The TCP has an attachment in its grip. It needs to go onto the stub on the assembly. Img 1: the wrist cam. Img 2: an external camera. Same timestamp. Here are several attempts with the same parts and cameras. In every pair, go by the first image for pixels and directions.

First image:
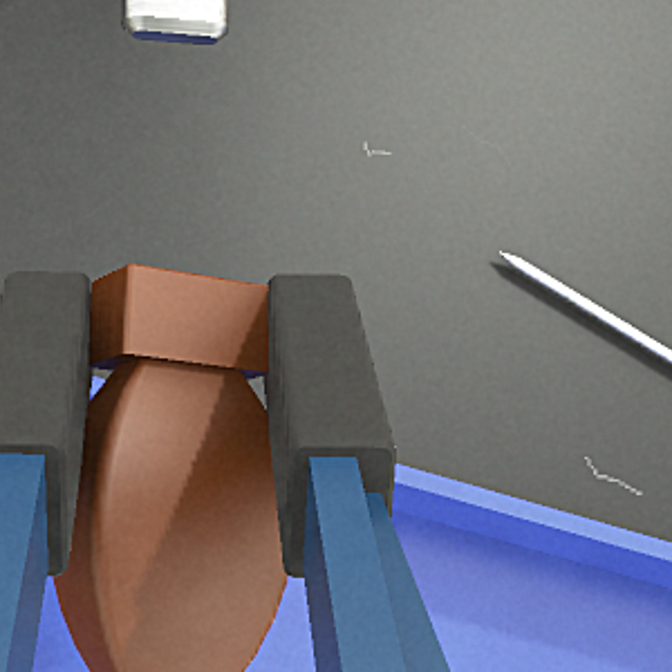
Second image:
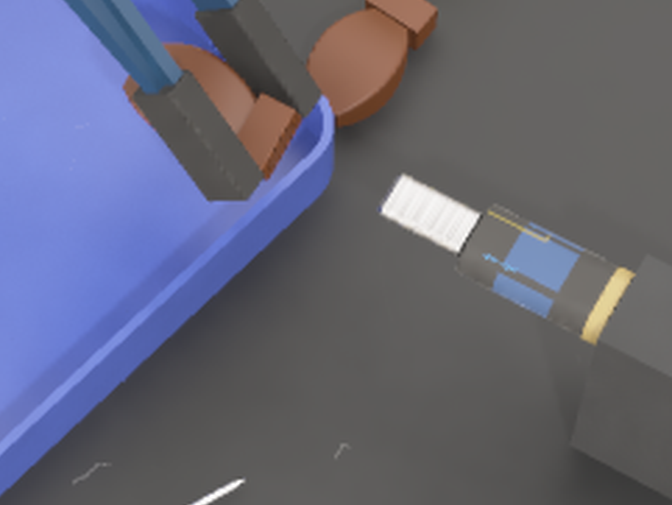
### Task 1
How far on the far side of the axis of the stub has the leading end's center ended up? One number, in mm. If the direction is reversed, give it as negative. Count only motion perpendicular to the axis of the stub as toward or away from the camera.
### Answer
+1

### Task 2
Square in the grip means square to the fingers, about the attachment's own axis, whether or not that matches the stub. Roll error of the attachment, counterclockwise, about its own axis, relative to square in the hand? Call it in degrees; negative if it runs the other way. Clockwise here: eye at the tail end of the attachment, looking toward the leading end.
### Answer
-27

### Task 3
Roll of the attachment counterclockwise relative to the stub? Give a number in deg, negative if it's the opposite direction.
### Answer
-18

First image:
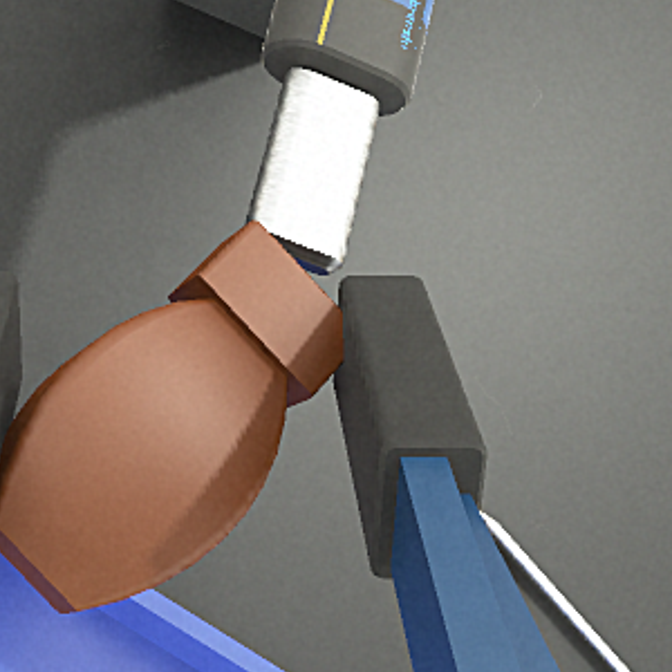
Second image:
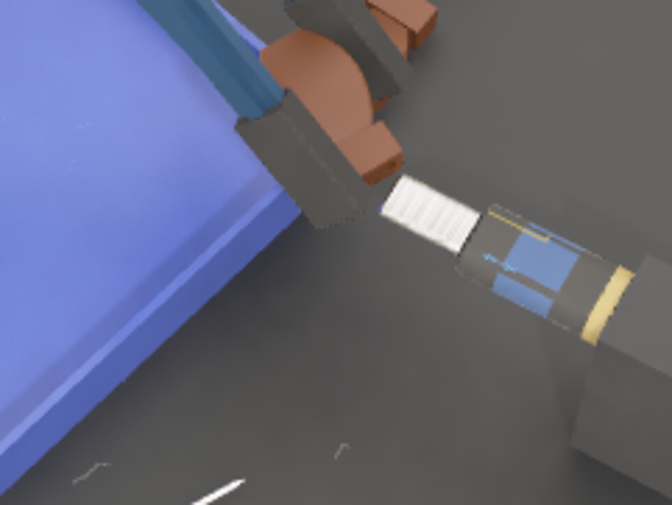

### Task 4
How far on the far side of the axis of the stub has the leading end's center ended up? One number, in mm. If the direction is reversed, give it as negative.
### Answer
-4

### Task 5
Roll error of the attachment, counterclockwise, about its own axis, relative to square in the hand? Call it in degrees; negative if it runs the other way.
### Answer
-26

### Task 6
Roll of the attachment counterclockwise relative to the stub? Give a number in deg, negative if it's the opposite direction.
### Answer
0
